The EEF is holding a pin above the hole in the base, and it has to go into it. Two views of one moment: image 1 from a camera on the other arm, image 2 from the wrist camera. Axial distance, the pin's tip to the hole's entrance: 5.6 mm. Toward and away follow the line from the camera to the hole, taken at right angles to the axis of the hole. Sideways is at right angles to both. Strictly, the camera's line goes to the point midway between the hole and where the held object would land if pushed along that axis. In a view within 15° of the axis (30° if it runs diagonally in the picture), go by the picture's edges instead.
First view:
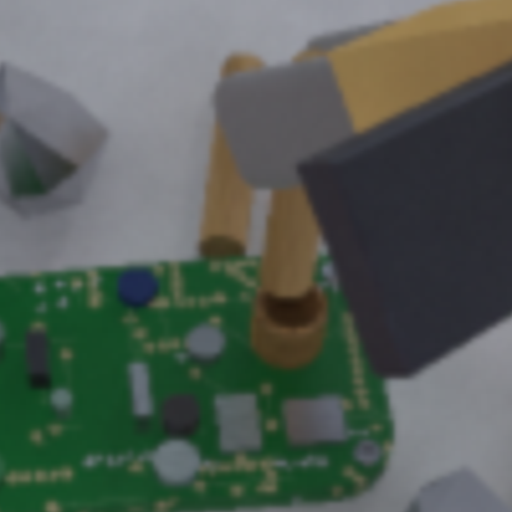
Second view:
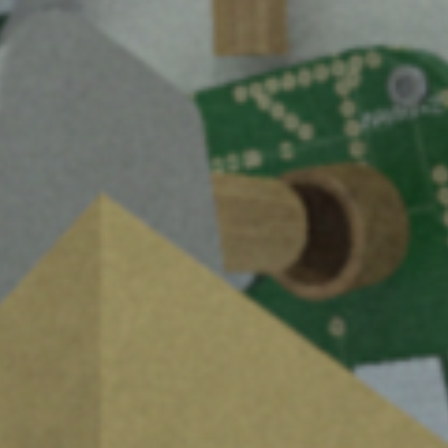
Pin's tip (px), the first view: [285, 277]
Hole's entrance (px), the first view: [291, 303]
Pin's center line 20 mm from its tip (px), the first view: [299, 193]
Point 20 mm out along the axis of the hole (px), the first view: [299, 233]
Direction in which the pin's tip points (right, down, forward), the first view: [-0.07, 0.54, 0.84]
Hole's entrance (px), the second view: [307, 233]
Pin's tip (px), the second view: [266, 225]
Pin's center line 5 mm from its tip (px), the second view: [242, 223]
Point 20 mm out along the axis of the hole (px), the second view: [200, 257]
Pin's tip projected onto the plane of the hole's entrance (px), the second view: [294, 220]
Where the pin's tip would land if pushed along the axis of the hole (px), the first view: [283, 296]
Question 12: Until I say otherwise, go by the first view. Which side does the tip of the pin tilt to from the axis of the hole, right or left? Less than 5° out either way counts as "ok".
ok
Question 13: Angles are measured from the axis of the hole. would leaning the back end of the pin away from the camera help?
no
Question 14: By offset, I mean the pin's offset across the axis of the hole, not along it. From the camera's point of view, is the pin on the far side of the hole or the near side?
The far side
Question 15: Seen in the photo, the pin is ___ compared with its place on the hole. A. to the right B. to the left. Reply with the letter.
B
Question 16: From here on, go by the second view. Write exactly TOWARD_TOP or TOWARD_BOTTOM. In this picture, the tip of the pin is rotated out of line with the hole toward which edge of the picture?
TOWARD_BOTTOM
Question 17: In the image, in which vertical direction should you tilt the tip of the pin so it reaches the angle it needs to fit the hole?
Up
